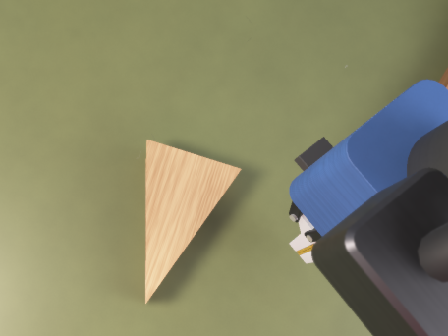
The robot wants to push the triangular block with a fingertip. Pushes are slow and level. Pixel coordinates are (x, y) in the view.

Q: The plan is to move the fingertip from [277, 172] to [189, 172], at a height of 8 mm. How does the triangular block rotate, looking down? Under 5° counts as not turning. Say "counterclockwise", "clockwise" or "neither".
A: counterclockwise
